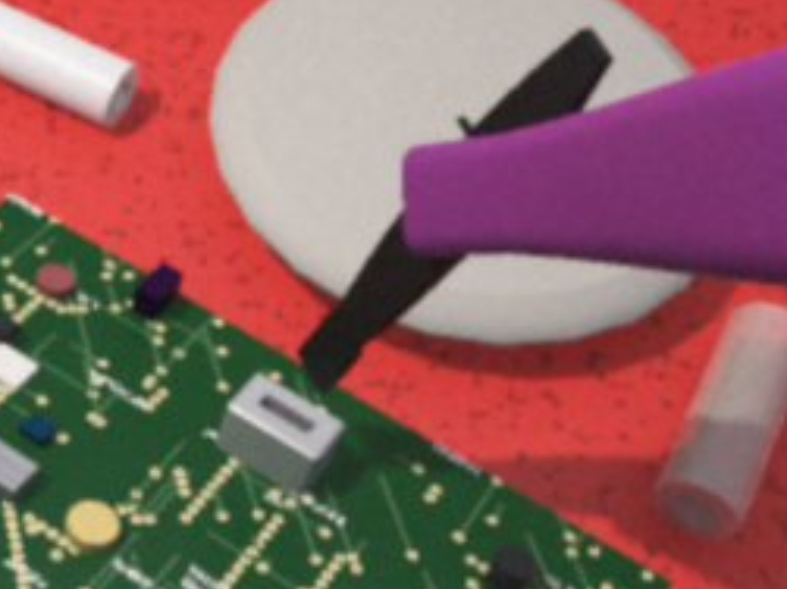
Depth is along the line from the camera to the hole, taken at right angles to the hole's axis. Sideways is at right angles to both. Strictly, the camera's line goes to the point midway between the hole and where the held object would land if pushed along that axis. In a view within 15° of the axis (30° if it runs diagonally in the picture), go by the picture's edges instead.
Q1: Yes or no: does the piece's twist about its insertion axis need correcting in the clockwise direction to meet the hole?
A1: No

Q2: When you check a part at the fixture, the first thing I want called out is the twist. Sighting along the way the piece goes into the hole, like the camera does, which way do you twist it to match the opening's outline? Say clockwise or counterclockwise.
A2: counterclockwise

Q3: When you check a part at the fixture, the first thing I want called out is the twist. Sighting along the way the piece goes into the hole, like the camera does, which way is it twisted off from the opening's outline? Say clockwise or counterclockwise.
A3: clockwise

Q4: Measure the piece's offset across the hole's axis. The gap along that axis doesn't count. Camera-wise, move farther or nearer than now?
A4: Nearer

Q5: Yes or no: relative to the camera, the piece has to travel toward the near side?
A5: Yes

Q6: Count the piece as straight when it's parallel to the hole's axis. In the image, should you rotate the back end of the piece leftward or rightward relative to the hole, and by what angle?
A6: Leftward, 13°

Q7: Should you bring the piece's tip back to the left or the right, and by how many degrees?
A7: The right, 13°

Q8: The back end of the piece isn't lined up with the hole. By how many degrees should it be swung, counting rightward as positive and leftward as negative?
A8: -13°

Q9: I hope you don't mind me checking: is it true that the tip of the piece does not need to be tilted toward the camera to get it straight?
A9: No

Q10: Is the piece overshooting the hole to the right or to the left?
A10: right

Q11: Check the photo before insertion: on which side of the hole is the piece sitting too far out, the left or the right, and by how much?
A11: The right, 1.3 mm
